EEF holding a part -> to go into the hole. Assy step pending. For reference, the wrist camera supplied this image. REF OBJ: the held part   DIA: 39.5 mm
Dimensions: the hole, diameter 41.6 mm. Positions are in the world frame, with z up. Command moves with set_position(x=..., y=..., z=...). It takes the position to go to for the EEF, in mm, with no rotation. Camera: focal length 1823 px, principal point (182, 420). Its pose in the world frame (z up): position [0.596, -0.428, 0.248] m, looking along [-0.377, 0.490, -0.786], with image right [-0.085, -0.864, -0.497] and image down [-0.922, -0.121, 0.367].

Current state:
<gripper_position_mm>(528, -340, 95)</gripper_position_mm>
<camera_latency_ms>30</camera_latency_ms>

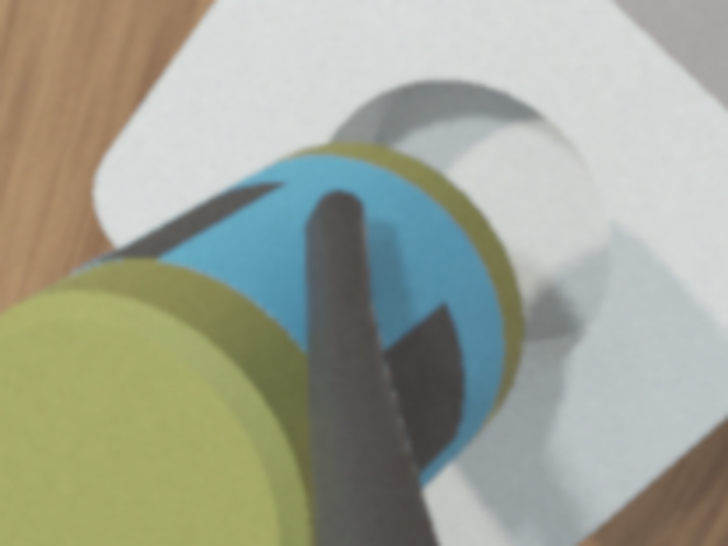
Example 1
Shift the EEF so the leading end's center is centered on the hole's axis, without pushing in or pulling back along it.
set_position(x=528, y=-340, z=95)
